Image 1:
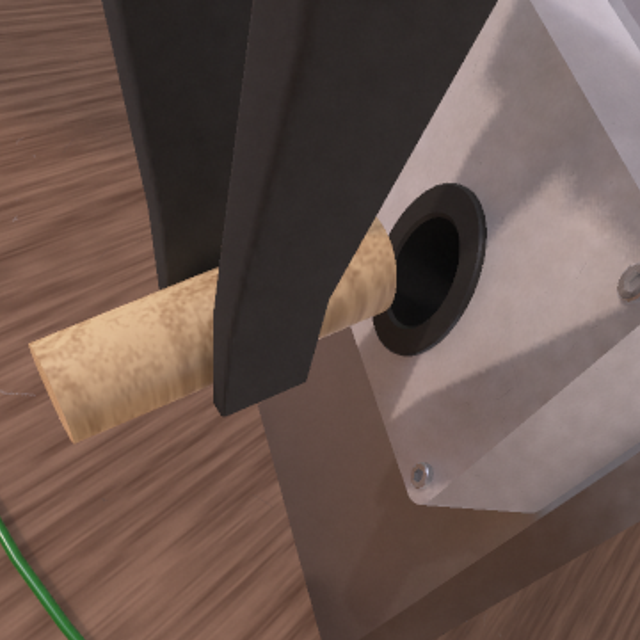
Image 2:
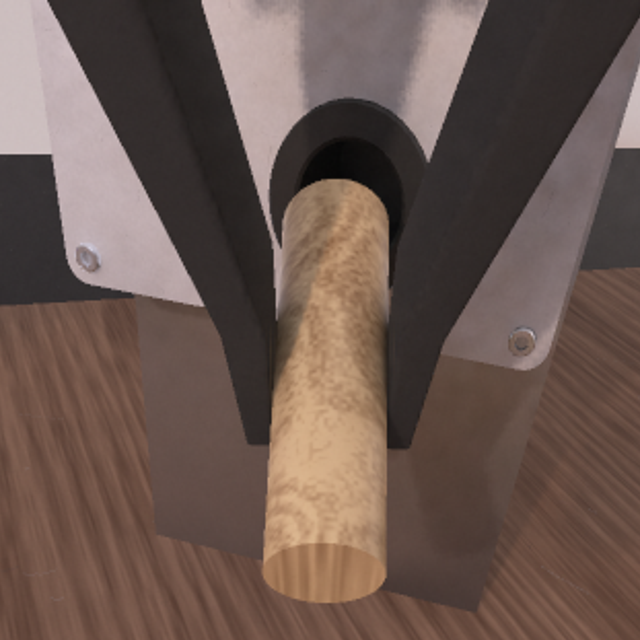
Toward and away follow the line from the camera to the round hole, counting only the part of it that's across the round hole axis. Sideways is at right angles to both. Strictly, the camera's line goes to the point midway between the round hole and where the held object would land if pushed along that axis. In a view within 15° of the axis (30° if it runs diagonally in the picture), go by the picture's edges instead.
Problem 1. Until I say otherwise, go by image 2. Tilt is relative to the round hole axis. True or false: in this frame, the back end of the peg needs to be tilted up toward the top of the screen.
True
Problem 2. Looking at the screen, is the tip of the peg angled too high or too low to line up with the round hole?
Too high
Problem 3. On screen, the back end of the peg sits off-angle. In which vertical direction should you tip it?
Up
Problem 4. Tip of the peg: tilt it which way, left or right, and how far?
13° to the right
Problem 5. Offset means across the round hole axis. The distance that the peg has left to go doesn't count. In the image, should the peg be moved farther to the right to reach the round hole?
No
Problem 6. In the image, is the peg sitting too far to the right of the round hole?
Yes
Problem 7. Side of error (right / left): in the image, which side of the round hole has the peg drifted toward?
Right
